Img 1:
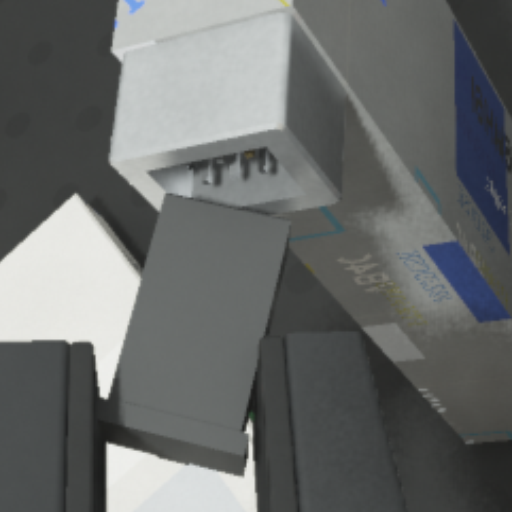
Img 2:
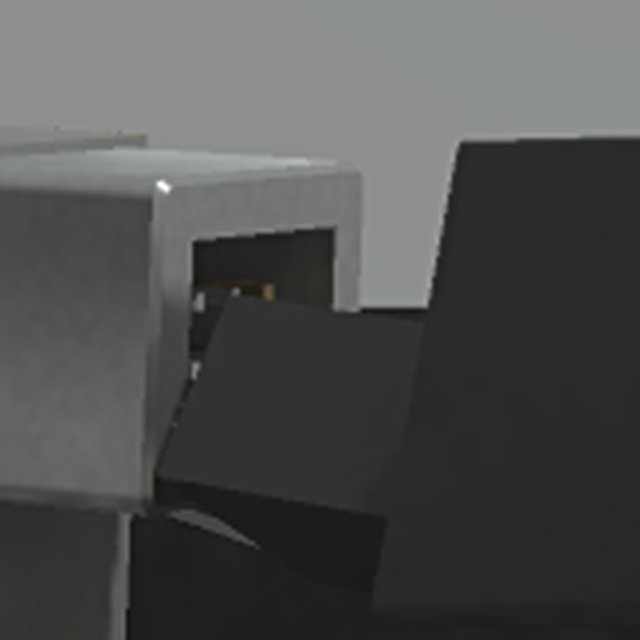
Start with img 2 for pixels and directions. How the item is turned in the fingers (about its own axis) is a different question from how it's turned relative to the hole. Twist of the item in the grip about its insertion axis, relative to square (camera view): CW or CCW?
CCW

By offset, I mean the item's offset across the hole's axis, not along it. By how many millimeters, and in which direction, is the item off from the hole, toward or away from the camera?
1.2 mm toward the camera

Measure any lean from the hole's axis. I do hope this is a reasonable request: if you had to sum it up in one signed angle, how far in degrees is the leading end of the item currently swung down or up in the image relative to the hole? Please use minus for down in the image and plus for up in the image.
+3°

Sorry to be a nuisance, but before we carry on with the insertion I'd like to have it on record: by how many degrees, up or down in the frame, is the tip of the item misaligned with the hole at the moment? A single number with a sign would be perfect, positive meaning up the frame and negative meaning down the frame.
+3°

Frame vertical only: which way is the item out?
Toward the bottom

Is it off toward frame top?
No

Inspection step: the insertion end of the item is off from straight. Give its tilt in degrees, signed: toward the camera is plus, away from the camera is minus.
-11°

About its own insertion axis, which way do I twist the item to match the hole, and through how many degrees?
Counterclockwise, through 27 degrees.

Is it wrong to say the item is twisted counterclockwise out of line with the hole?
Yes
